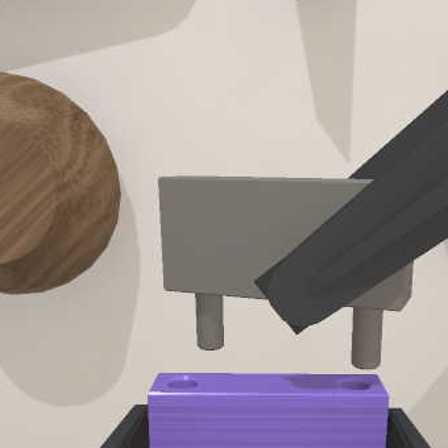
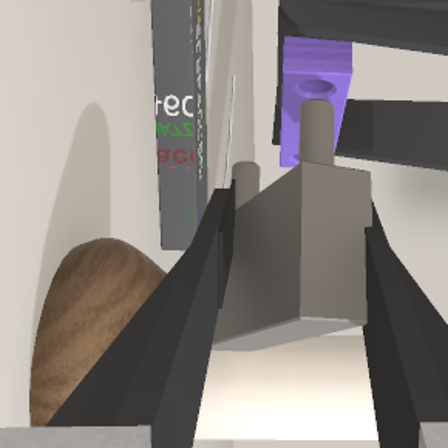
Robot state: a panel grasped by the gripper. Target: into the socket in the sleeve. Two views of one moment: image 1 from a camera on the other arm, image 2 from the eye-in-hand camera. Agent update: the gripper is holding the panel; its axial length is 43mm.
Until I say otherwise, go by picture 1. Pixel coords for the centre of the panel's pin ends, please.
(284, 356)
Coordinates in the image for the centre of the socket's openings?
(269, 382)
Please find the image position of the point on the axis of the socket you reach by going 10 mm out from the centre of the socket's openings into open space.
(270, 342)
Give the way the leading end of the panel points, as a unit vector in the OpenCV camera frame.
[-0.01, 0.96, 0.27]
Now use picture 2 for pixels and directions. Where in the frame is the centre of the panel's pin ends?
(278, 138)
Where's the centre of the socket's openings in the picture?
(310, 128)
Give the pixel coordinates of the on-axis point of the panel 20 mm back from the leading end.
(275, 225)
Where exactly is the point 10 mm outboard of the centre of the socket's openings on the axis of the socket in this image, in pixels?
(309, 168)
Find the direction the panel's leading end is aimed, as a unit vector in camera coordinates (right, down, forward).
[-0.01, -0.90, 0.43]
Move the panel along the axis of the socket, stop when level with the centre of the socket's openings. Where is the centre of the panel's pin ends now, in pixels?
(278, 120)
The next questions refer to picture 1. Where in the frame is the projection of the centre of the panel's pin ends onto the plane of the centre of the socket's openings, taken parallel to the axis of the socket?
(284, 372)
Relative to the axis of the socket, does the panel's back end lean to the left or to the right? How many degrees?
1° left
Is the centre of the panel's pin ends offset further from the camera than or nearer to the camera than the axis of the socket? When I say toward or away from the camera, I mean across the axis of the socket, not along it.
further
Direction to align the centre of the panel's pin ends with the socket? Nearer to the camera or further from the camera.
nearer
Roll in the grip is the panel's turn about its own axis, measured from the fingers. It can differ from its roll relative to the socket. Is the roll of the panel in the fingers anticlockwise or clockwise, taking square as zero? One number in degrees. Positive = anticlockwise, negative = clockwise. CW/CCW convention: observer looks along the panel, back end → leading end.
-23
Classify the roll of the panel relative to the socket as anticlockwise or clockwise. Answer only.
clockwise
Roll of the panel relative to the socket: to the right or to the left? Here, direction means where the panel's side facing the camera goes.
left
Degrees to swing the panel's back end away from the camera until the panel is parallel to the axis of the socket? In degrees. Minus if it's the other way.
1
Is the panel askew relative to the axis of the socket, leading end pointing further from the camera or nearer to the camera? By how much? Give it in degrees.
1° further
